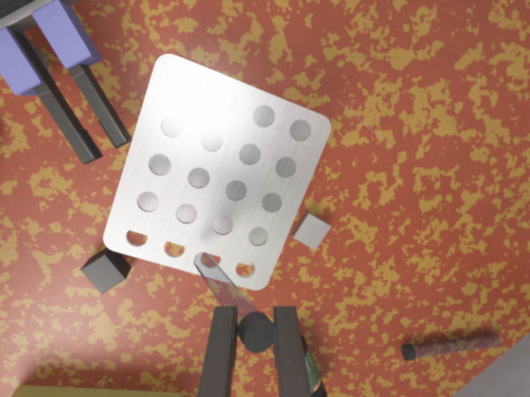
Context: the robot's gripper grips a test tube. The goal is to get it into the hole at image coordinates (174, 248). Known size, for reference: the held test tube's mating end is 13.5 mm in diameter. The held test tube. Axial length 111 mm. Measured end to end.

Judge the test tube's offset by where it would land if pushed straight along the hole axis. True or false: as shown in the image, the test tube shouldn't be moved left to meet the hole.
False

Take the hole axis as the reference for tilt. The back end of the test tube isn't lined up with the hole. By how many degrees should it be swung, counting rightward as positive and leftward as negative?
-14°

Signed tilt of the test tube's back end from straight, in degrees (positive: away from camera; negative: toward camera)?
-8°

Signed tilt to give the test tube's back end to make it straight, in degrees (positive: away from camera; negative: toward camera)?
+8°
